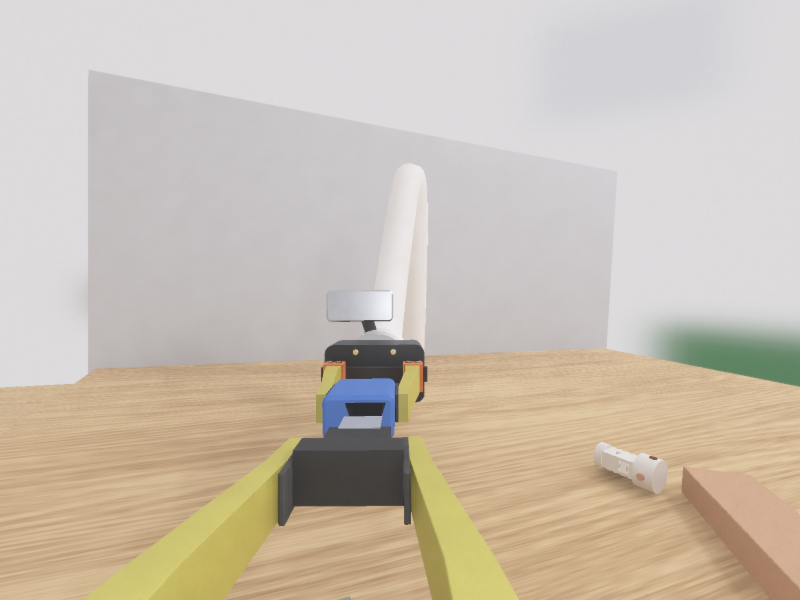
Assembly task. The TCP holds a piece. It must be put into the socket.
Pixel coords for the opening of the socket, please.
[365, 415]
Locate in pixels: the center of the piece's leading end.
[363, 427]
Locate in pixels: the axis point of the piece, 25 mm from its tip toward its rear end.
[358, 445]
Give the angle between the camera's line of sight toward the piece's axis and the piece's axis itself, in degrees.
17°
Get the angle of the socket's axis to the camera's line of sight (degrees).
16°
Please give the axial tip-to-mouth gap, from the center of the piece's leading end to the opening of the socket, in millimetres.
20 mm
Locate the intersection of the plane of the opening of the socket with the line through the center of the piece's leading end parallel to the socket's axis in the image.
[366, 416]
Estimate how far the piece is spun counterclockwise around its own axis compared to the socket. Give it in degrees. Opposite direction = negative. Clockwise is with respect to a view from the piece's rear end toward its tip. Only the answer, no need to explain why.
0
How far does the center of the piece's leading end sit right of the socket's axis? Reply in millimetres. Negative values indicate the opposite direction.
1
